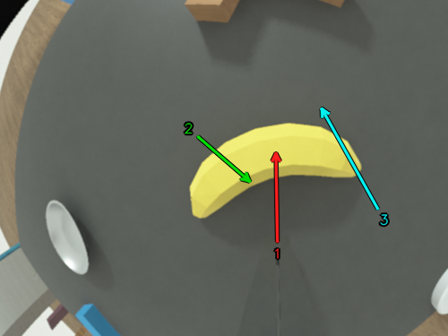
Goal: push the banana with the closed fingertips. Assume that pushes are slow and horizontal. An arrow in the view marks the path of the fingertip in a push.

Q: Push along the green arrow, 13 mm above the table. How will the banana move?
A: It slides, and turns counterclockwise by about 25° (seen from above).
